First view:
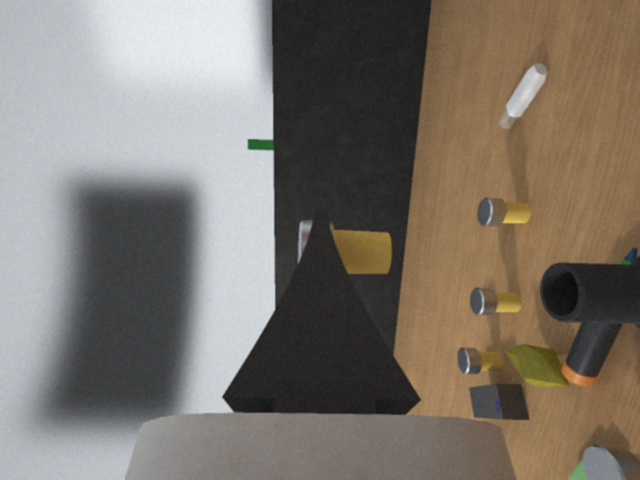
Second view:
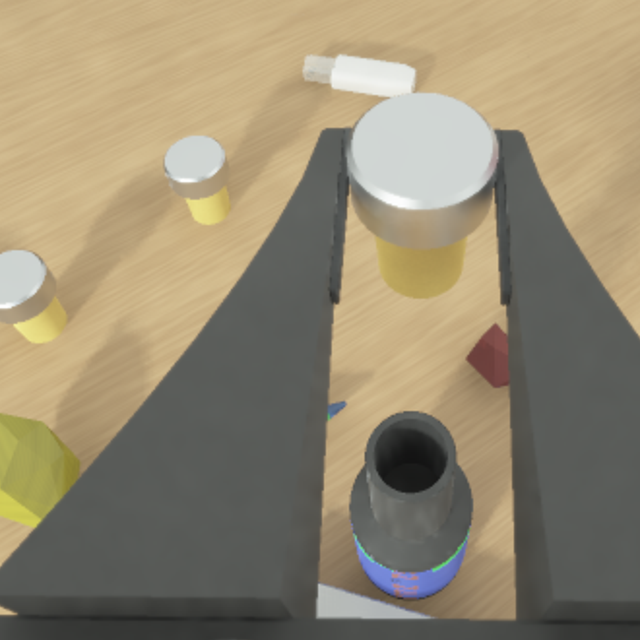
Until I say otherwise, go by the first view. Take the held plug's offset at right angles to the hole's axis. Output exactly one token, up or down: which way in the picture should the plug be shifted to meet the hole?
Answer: down
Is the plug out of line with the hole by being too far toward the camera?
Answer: No
